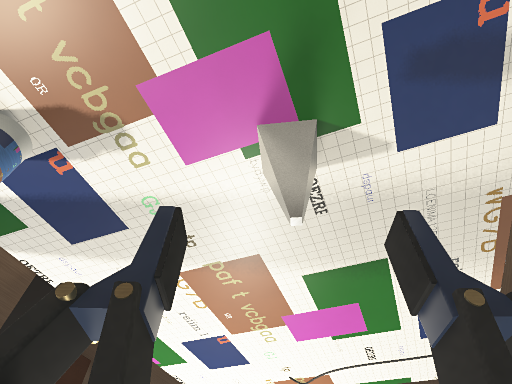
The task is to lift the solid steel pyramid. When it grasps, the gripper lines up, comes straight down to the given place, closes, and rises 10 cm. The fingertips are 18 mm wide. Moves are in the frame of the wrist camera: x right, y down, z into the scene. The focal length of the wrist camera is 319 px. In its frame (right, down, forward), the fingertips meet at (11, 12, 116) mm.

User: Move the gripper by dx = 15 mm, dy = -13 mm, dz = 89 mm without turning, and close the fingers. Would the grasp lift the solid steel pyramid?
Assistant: Yes.

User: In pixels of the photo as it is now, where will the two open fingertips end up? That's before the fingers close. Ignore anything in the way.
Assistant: (239, 190) and (354, 192)

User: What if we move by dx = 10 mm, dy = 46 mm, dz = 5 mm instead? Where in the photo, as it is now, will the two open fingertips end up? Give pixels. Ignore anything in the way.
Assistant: (213, 344) and (409, 348)

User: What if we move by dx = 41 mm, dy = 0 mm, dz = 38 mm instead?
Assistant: (286, 216) and (441, 219)

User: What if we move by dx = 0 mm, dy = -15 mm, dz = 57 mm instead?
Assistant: (208, 186) and (345, 188)

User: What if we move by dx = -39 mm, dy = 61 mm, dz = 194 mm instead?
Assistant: (189, 267) and (265, 268)
